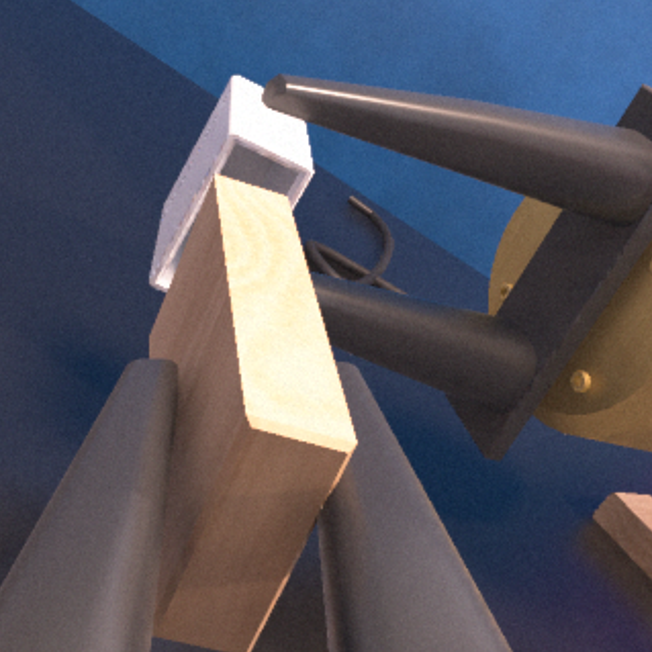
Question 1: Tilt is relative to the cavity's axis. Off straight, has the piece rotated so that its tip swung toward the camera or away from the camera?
Toward the camera
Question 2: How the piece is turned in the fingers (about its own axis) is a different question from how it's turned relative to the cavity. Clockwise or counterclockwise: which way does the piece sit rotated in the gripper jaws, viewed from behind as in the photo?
Clockwise
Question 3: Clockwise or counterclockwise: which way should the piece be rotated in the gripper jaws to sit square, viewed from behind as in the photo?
Counterclockwise
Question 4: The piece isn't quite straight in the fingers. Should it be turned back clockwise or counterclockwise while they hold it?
It should be turned back counterclockwise, 20.3 degrees.
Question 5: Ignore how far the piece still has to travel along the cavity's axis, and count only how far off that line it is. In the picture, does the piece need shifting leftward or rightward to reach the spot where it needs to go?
It needs shifting rightward.
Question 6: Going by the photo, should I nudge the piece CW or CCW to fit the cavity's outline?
Nudge it 6.5° CW.
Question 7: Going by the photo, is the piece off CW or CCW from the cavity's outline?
It's off 6.5° CCW.
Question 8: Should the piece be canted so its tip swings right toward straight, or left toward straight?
Right
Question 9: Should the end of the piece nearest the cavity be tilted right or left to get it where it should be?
right
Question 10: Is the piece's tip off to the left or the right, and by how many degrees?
The left, 5.1°
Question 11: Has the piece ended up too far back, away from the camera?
No
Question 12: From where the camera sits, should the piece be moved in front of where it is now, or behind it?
behind
